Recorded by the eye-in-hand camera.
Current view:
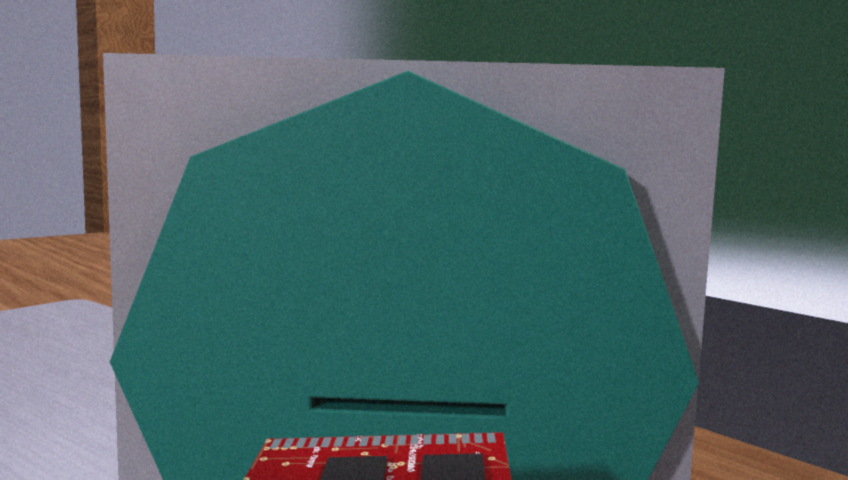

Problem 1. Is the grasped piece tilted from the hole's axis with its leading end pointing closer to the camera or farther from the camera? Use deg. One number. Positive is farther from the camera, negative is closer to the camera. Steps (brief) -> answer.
Leading end at (384, 439)
10 mm back along its center line: (379, 467)
If it were straight, that would be at (379, 467)
The difference has a component of 0.0 px closer to the camera
At about 6.39 px/mm, that's 0.0 / 6.39 = 0.0 mm
Its back end leans asin(0.0 / 10) = 0° that way
=> 0
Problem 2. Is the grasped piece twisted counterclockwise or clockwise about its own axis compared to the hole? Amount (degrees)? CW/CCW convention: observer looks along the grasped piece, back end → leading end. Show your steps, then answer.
Across its leading end, its midline runs from (268, 442) to (502, 436)
Matched to the hole, that would run from (267, 435) to (502, 444)
So it's rolled about 4° counterclockwise
=> 4° counterclockwise
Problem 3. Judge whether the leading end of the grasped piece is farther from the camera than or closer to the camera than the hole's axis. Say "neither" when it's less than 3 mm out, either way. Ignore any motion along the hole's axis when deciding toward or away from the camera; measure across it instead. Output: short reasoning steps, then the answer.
Leading end at (384, 439), hole at (408, 407)
Gap along the axis ≈ 27.7 mm
Pushed straight in, it lands at (396, 382)
Its miss has a component of 22.5 px closer to the camera
Scale that way ≈ 4.86 px/mm
Offset = 22.5 / 4.86 = 4.6 mm
=> Closer
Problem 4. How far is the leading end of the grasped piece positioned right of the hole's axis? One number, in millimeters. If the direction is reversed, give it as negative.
-3.1
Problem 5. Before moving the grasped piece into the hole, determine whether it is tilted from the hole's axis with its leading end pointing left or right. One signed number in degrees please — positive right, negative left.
0
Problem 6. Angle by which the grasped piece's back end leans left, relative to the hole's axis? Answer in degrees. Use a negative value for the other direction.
0
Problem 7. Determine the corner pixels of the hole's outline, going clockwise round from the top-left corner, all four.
(311, 398), (506, 405), (506, 416), (311, 409)
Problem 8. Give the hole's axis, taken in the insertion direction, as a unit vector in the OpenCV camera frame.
[0.03, -0.15, 0.99]
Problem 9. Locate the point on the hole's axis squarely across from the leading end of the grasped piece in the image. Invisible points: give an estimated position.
(399, 470)
